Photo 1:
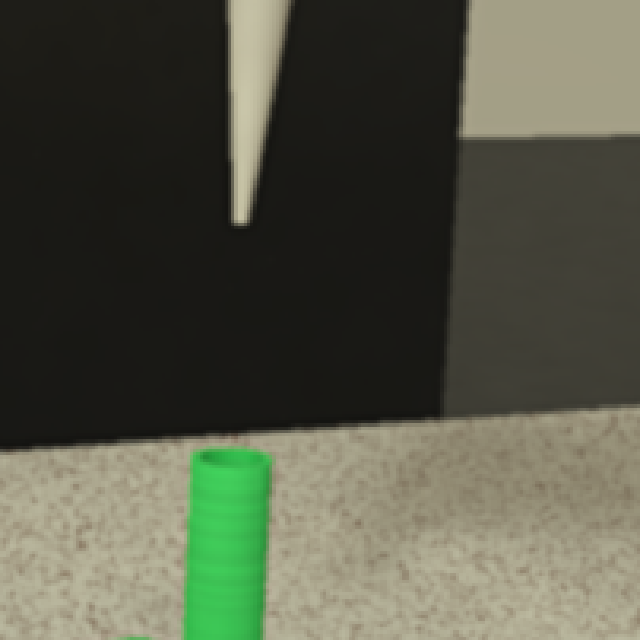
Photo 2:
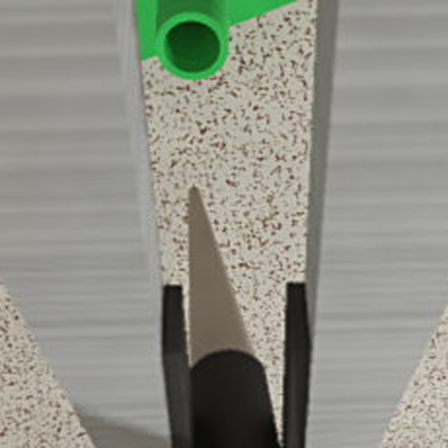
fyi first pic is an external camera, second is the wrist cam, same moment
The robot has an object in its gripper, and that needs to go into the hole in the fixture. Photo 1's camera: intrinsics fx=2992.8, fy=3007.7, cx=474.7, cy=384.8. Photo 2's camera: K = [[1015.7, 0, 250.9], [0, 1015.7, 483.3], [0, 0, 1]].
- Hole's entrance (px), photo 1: [231, 457]
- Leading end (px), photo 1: [241, 221]
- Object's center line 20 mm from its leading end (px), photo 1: [251, 102]
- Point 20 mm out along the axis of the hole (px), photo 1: [237, 340]
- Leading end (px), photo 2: [193, 191]
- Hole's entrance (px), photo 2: [192, 47]
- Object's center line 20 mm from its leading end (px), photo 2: [208, 276]
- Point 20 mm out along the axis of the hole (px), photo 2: [191, 113]
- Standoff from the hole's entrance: 40.2 mm
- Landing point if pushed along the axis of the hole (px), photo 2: [194, 50]
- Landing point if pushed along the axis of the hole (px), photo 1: [229, 458]

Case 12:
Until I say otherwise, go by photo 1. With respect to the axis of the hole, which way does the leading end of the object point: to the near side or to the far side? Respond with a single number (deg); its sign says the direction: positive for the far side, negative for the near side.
6

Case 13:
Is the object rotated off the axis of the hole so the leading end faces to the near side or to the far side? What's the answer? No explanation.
Far side

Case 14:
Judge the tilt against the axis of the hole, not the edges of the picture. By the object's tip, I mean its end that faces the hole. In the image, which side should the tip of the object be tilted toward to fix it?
Right

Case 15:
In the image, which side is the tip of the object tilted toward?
Left

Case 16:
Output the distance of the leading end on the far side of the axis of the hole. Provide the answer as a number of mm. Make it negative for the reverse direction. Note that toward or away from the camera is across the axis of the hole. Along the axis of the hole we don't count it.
-0.5
